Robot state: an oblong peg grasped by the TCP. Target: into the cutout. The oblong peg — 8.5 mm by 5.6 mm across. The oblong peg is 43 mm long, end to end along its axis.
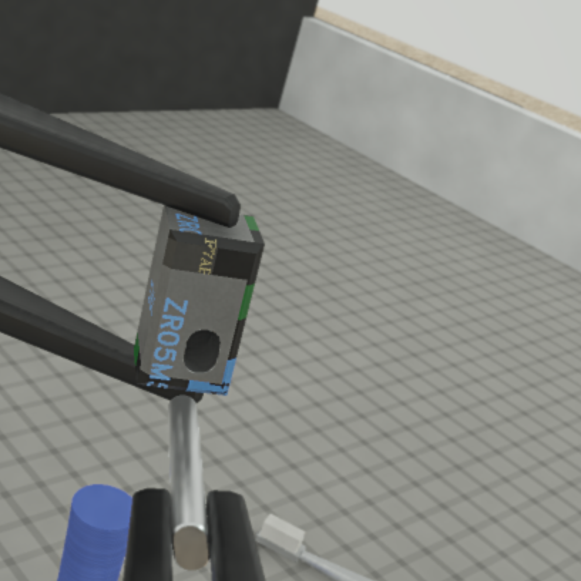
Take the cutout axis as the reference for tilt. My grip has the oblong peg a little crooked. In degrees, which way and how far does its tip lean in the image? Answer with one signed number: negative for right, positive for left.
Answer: -3°
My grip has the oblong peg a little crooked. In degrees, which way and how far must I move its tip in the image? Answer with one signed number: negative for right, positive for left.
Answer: 3°
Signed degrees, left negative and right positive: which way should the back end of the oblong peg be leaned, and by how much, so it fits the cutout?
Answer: +3°
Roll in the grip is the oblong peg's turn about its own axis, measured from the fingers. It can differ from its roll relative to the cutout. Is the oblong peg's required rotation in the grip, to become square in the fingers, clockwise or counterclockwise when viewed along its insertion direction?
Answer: Clockwise
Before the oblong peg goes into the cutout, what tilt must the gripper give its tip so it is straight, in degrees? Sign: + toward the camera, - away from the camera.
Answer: +6°
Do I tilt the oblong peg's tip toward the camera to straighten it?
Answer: Yes.
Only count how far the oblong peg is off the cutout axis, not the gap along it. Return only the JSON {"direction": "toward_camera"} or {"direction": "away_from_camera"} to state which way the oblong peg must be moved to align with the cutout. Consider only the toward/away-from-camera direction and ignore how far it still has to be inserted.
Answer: {"direction": "toward_camera"}
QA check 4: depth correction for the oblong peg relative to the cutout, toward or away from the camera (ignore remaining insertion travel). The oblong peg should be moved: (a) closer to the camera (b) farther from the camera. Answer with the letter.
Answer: a
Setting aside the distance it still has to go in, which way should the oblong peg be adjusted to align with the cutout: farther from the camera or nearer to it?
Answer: Nearer
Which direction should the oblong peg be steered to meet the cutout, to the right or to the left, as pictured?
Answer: It should be steered to the right.
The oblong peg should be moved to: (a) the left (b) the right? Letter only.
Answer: b
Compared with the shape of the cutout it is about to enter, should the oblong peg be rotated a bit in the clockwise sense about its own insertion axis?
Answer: Yes
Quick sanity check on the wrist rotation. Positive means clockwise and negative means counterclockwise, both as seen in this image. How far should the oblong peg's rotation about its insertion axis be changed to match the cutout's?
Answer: 17°
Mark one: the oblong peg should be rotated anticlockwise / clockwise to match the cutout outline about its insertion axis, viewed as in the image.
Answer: clockwise
